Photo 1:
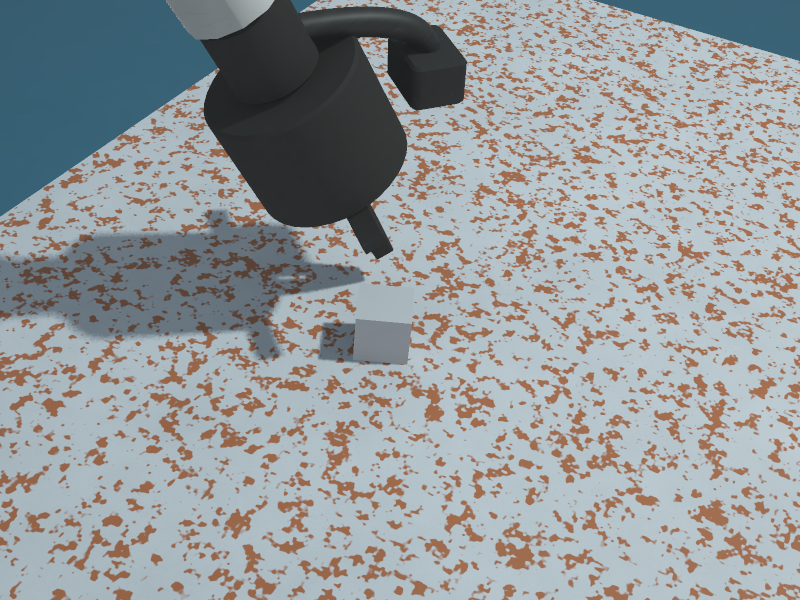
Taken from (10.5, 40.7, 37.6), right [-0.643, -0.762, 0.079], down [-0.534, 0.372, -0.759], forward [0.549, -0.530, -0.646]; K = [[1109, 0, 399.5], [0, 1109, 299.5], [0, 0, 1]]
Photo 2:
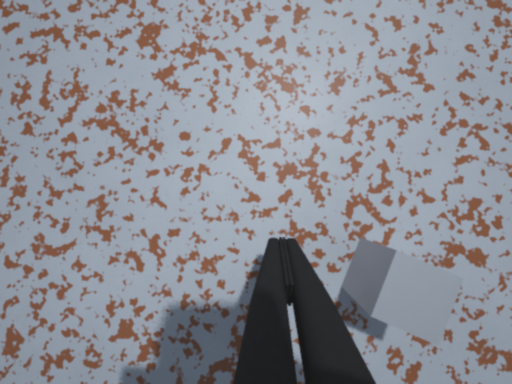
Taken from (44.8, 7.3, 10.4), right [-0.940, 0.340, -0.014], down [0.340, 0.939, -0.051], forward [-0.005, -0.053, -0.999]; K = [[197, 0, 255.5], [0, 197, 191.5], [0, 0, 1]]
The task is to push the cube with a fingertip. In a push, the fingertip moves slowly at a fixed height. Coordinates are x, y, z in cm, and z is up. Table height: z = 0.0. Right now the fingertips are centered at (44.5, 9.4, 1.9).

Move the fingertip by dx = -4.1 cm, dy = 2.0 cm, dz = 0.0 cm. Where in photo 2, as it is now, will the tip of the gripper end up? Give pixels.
(387, 258)

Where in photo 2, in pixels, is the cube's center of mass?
(393, 282)

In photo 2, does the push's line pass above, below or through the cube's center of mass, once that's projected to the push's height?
Above it

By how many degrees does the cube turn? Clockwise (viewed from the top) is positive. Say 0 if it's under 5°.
15
